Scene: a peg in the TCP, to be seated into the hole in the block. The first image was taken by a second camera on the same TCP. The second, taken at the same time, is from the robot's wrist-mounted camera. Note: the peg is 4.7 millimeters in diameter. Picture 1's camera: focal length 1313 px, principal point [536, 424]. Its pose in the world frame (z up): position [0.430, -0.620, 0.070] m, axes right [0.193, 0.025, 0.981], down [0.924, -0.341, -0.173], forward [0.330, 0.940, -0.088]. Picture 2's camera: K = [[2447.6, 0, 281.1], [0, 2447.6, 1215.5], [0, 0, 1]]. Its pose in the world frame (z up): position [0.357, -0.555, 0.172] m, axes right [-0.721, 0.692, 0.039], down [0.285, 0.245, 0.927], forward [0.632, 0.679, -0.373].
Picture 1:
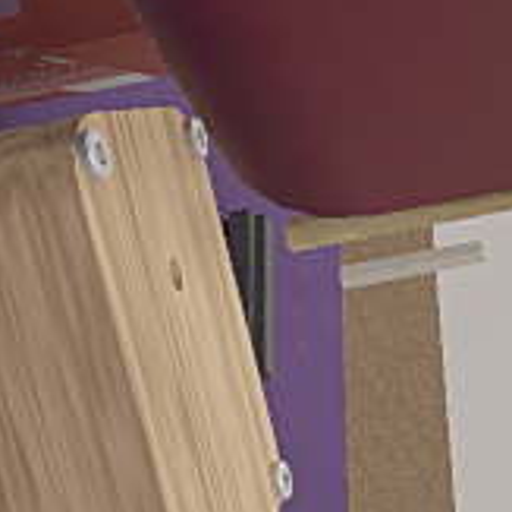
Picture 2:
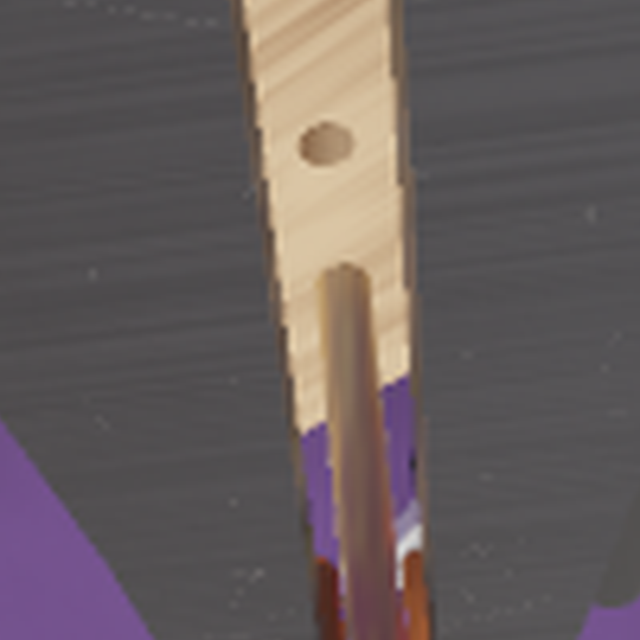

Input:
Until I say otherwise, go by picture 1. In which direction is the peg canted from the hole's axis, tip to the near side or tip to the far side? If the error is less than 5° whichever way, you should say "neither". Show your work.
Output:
If it were straight, the peg would be seen about 76° from end-on
It's seen about 79° from end-on
Its back end leans 79 - 76 = 3° to the far side, so its tip points to the near side
=> neither
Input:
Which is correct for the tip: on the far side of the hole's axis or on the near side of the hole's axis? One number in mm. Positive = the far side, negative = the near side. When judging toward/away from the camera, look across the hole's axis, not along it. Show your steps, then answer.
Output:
Picture 1: tip at [288, 236], hole at [176, 273]
Picture 2: tip at [342, 282], hole at [325, 144]
Let g be the gap along the axis, d the offset away from picture 1's camera, and s the offset downward in picture 1
s ≈ -2.3 mm
In picture 1 it looks 16.9 mm out along the axis: 0.95 g + 0.32 d = 16.9
In picture 2 it looks 0.7 mm across the axis (right is positive): 0.51 d - 0.86 s = 0.7
Solving: g = 18.6 mm, d = -2.5 mm
=> -2.5
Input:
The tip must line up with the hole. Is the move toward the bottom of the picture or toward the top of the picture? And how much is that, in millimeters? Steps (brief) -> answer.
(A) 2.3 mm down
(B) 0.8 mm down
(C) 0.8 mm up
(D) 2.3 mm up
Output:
Tip at [288, 236], hole at [176, 273]
Gap along the axis ≈ 18.7 mm
Pushed straight in, it lands at [167, 259]
Its miss has a component of 15.7 px toward the top of the picture
Scale that way ≈ 6.83 px/mm
Offset = 15.7 / 6.83 = 2.3 mm
=> A
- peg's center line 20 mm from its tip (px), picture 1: [421, 210]
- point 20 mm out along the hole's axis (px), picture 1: [304, 249]
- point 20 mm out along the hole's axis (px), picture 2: [336, 323]
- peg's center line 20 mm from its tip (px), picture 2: [361, 482]
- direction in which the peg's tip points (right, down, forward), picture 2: [-0.07, -0.94, 0.33]
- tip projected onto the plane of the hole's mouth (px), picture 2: [332, 114]
